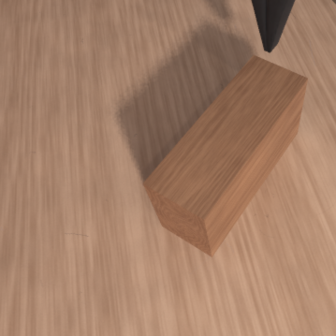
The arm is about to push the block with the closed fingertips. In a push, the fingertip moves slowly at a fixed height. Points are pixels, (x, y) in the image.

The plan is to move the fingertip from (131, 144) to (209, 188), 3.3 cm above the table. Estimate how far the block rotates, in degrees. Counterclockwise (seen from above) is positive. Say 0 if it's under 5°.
25
